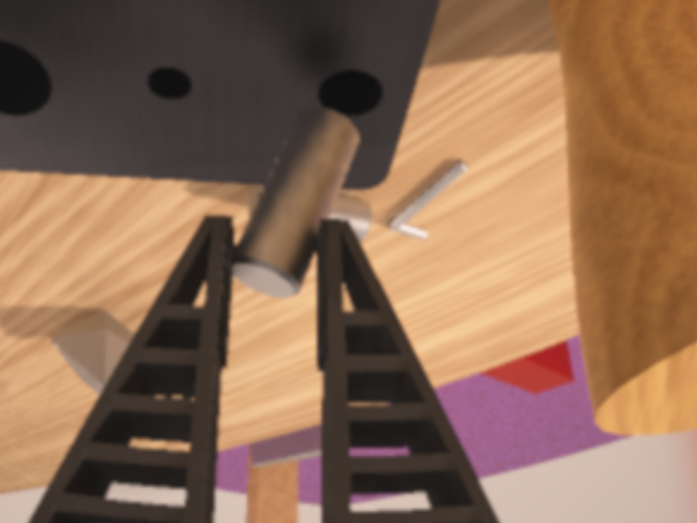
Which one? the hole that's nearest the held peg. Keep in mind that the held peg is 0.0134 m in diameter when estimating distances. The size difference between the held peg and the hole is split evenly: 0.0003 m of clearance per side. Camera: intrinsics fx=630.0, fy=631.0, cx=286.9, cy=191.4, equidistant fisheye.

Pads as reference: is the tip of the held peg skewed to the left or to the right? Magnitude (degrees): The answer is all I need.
right, 19°
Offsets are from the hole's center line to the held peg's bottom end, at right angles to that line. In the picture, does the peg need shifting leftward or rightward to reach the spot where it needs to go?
It needs shifting rightward.
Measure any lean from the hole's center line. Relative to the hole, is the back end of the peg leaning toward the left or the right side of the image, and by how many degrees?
Toward the left side, 20 degrees
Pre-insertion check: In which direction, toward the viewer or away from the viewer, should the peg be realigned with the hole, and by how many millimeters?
Away from the viewer, 1.4 mm
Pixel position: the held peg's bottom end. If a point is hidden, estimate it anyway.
(328,127)
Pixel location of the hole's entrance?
(350,94)
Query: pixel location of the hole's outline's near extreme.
(349,69)
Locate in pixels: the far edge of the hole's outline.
(351,116)
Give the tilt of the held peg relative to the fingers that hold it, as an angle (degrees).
20°
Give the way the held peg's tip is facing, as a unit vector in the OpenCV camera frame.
[0.35, -0.80, 0.49]
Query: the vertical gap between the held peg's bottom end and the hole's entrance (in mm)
10.7 mm
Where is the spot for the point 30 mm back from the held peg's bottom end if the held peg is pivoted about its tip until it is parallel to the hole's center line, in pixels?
(331,256)
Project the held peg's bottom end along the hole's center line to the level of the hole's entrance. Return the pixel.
(326,90)
